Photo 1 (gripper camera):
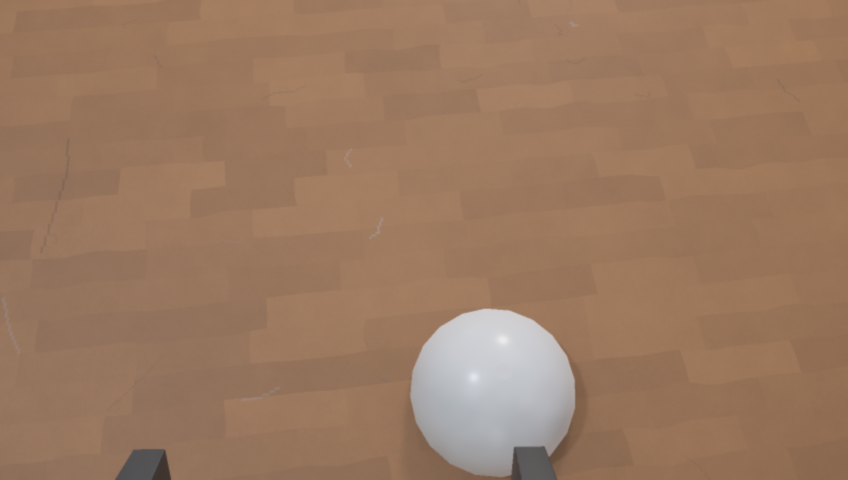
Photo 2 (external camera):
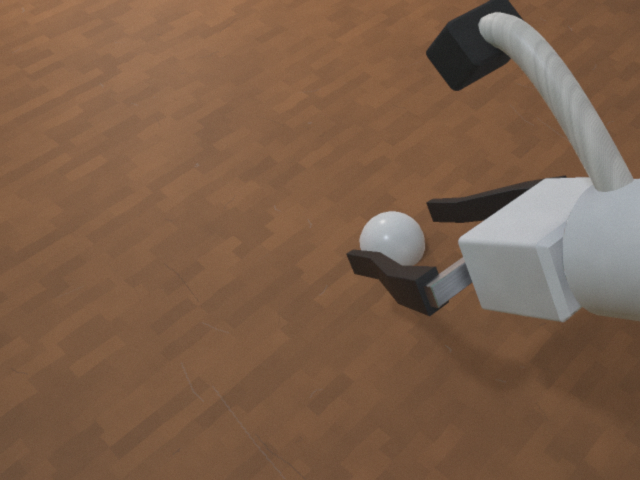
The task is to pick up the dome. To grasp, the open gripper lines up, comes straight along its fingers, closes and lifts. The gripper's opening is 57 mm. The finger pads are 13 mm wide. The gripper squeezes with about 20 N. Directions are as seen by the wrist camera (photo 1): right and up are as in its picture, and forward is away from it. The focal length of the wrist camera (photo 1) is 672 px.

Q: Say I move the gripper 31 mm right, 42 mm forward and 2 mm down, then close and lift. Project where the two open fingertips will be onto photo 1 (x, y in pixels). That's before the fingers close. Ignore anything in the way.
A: (375, 421) and (622, 419)

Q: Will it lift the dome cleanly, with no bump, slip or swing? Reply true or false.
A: false
